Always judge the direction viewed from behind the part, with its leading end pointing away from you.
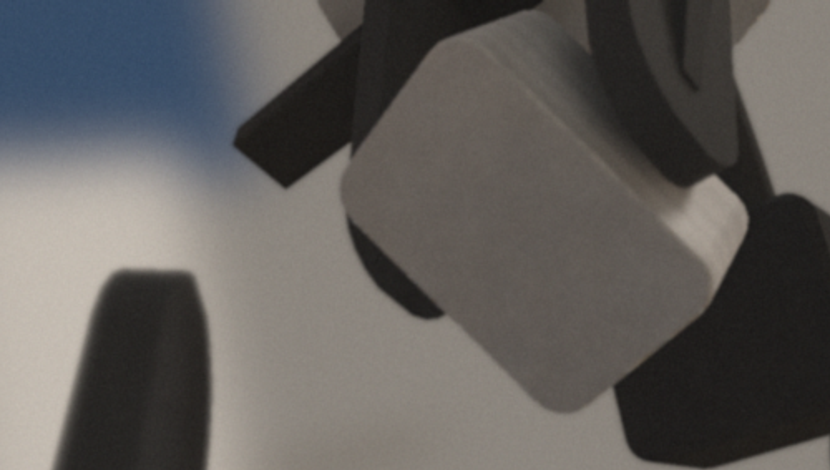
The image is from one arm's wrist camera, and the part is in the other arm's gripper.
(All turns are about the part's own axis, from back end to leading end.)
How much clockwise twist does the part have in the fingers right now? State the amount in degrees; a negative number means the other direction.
15.8
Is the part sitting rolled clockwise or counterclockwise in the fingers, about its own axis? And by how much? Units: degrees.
clockwise, 15.8 degrees
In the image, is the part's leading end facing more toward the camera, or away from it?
toward
